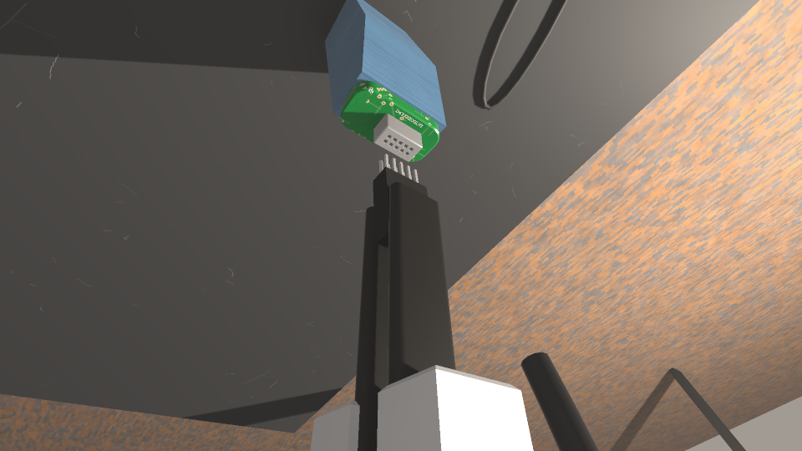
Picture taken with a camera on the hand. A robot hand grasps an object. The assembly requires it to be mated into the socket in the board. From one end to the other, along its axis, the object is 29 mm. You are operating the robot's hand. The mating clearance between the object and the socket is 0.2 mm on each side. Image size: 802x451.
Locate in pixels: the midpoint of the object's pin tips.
[398, 165]
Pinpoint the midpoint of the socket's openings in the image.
[398, 145]
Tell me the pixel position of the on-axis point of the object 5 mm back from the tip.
[399, 177]
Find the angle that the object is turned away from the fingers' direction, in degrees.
4°
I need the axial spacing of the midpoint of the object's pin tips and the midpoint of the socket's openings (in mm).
31.7 mm
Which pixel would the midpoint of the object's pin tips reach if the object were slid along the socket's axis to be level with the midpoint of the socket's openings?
[395, 102]
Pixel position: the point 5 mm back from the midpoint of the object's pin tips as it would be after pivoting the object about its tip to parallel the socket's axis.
[398, 177]
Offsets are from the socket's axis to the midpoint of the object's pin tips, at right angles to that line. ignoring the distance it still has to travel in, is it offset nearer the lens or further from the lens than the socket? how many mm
nearer the lens, 17.9 mm
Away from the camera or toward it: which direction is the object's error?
Toward the camera.
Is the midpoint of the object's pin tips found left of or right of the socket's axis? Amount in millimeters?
Left, 0.4 mm
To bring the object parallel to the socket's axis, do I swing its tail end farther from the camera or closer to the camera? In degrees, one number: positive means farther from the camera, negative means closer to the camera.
+1
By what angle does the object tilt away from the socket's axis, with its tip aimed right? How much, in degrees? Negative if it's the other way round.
-2
